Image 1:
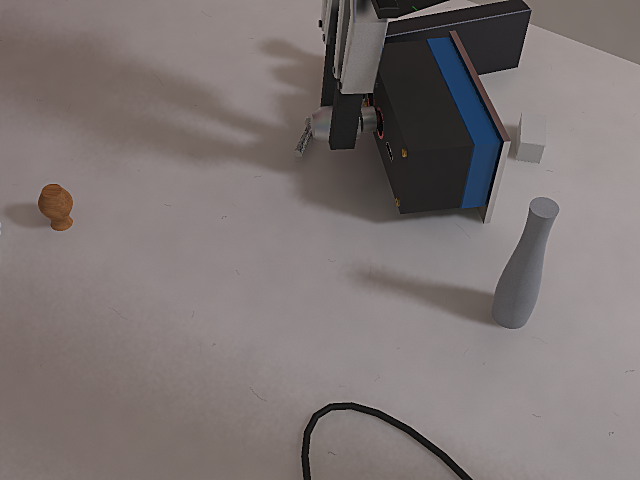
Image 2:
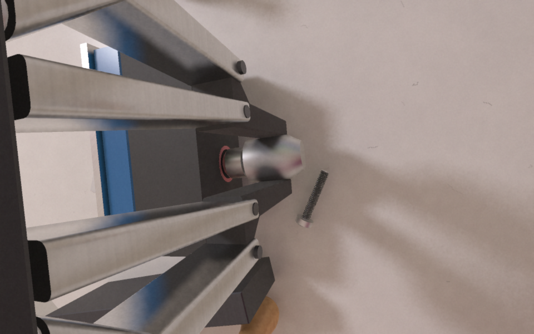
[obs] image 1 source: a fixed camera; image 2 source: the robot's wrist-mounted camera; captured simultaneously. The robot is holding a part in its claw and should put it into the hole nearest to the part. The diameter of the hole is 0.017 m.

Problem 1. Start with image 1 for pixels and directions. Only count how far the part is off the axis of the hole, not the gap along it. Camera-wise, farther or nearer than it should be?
Nearer

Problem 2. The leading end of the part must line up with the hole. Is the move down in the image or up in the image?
Down

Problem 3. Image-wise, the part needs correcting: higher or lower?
Lower

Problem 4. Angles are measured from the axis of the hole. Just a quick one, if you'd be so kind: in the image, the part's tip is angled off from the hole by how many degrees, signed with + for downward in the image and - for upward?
-1.8°

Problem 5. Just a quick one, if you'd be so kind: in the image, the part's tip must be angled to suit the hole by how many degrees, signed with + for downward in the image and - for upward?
+1.8°

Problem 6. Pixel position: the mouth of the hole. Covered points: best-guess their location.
(379, 123)

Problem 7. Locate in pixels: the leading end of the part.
(377, 118)

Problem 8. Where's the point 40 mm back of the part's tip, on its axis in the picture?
(317, 125)

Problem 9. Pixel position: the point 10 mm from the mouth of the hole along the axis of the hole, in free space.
(364, 124)

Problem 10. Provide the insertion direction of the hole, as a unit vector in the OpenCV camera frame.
[0.98, -0.11, 0.14]

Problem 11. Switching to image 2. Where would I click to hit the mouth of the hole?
(227, 163)

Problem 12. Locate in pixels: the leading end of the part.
(227, 164)

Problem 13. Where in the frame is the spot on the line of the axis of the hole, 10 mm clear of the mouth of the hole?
(243, 162)

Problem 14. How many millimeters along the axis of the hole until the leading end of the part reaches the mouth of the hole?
2 mm

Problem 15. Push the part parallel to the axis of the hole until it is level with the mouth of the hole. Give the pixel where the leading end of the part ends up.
(223, 164)

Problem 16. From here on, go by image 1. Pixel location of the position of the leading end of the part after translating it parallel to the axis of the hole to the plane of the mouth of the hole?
(380, 117)

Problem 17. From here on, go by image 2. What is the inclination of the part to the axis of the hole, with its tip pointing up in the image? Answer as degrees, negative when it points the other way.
-1.9
